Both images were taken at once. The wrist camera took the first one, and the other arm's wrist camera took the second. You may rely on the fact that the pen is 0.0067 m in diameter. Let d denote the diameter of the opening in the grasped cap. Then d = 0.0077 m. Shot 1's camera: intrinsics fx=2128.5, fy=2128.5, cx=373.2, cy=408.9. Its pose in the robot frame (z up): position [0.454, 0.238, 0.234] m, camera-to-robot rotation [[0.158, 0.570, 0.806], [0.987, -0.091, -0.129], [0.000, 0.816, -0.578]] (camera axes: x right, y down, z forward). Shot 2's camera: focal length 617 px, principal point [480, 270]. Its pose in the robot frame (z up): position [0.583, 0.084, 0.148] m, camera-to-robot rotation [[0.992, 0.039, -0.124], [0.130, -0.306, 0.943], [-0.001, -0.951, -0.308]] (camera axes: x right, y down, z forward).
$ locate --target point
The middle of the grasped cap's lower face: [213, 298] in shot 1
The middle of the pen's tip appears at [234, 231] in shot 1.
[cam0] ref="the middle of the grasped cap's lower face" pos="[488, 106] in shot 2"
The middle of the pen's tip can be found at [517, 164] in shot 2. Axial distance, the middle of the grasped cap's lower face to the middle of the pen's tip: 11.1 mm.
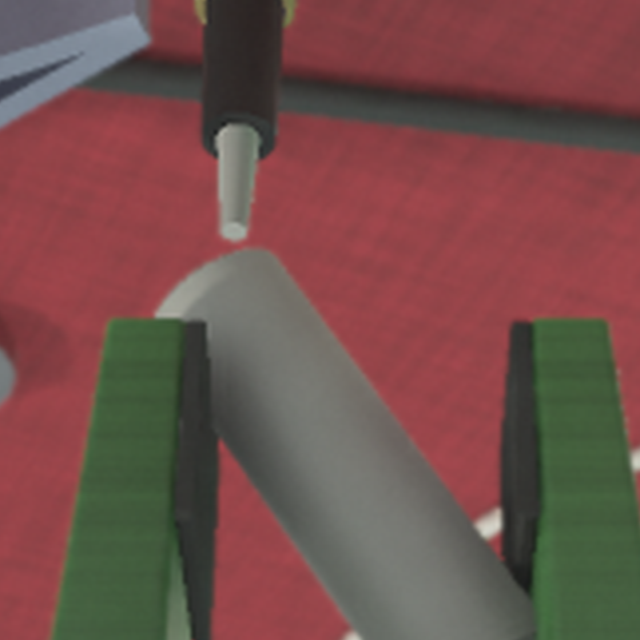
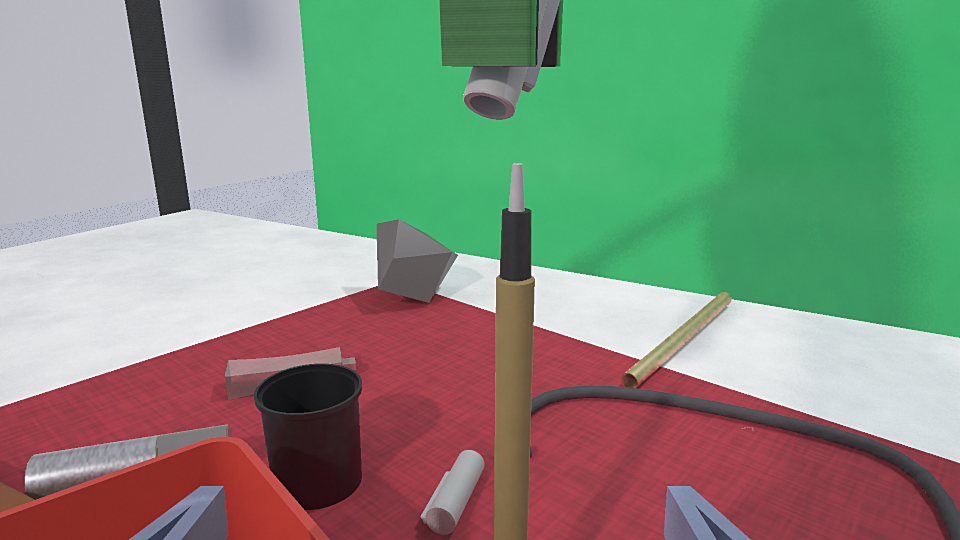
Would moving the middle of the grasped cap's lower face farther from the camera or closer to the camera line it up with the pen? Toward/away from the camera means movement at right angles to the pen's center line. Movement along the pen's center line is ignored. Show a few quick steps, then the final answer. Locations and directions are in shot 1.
Shot 1: leading end at [213, 298], pen at [234, 231]
Shot 2: leading end at [488, 106], pen at [517, 164]
Let g be the gap along the axis, d the offset away from shot 1's camera, and s the offset to the right in shot 1
s ≈ -1.2 mm
In shot 1 it looks 4.8 mm out along the axis: 0.77 g + 0.64 d = 4.8
In shot 2 it looks -5.9 mm across the axis (right is positive): 0.95 d + 0.31 s = -5.9
Solving: g = 11.1 mm, d = -5.8 mm
Answer: farther

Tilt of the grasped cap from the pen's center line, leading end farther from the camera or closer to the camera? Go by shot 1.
closer

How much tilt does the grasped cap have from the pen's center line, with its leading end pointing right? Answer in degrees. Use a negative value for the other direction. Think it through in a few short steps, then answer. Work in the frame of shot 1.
Leading end at [213, 298]
20 mm back along its center line: [369, 514]
If it were straight, that would be at [200, 539]
The difference has a component of 168.7 px right
At about 15.1 px/mm, that's 168.7 / 15.1 = 11.2 mm
Its tail end leans asin(11.2 / 20) = 34° that way, so its leading end points left
Answer: -34

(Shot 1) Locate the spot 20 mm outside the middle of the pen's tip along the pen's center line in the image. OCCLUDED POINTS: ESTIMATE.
[223, 449]

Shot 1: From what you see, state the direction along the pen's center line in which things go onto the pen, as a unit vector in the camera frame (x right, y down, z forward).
[0.00, -0.82, 0.58]

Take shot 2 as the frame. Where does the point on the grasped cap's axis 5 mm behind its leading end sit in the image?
[495, 84]

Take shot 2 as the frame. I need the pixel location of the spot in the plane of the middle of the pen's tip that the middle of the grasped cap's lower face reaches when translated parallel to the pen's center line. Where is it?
[488, 163]

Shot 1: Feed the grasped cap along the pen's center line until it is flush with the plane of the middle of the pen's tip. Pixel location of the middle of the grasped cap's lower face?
[220, 180]

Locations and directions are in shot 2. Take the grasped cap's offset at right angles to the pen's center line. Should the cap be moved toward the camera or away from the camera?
toward the camera

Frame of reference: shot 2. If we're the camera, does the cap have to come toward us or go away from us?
toward us

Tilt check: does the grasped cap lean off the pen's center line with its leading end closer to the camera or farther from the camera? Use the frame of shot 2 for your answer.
closer
